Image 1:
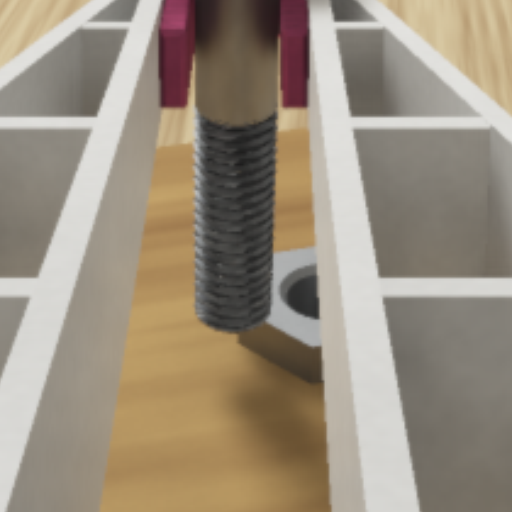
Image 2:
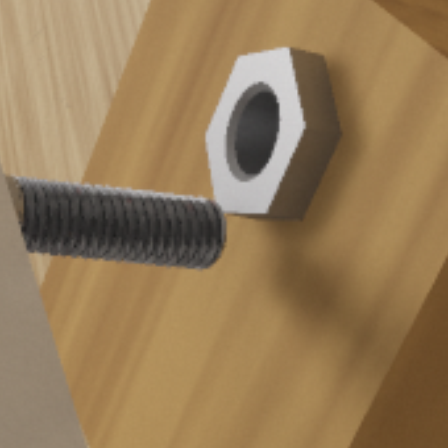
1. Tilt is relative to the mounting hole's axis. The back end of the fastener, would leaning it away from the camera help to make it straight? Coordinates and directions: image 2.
Yes
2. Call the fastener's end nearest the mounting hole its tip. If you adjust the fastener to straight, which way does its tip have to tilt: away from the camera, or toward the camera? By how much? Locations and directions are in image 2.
Toward the camera, 5.1 degrees
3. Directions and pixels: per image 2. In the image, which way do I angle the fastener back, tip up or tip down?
Tip down
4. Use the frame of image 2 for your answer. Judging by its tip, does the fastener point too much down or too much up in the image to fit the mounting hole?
up
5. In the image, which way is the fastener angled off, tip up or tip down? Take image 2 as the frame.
Tip up
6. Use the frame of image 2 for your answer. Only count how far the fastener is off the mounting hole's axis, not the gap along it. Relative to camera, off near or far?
Far
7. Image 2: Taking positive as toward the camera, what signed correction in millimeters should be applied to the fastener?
+1.9 mm
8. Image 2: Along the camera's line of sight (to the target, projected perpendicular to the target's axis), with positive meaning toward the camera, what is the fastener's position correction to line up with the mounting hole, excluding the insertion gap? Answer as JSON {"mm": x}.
{"mm": 1.9}
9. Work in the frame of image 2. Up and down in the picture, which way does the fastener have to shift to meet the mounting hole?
Up
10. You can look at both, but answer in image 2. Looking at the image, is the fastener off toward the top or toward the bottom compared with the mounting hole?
It's off toward the bottom of the image.
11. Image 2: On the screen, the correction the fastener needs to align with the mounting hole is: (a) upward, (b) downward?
(a) upward
